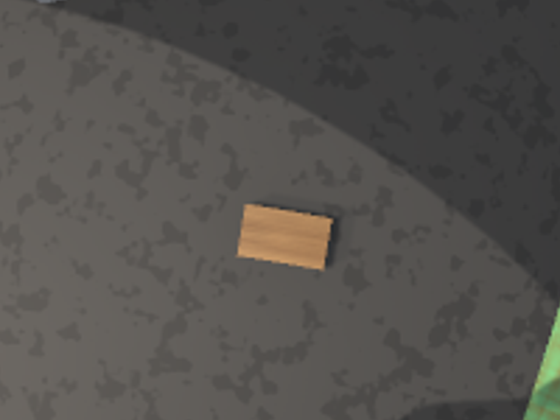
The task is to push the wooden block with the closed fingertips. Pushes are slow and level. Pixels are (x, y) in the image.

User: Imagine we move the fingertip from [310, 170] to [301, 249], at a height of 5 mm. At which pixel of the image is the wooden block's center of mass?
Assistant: [283, 237]

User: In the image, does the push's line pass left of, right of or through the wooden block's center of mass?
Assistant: Right of it

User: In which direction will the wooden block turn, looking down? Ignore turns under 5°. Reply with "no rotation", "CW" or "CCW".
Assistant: CW
